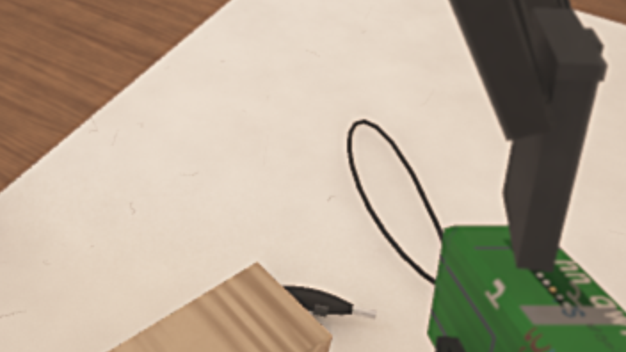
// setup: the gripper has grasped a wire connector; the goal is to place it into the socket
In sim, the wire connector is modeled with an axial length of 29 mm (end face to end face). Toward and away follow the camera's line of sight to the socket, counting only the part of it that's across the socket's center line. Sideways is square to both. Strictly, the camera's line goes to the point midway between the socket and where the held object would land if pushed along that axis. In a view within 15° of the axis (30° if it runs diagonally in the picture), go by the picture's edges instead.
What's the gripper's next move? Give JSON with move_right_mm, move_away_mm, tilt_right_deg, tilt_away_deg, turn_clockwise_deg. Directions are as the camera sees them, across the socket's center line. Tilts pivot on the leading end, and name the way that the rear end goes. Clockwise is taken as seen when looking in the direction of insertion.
{"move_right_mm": 3.8, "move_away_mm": 4.1, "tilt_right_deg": 0, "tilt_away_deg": 8, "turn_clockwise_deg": -16}
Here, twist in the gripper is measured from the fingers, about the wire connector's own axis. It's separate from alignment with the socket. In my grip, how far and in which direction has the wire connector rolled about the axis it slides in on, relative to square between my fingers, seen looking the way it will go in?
24° counterclockwise
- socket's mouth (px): (545, 270)
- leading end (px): (524, 231)
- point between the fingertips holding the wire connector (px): (553, 122)
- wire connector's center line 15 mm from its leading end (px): (544, 138)
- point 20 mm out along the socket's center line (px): (574, 145)
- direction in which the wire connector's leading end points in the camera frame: [0.04, 0.87, 0.49]
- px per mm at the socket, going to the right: 7.4
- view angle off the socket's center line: 63 degrees
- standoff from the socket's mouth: 7.4 mm
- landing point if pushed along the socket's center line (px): (515, 275)
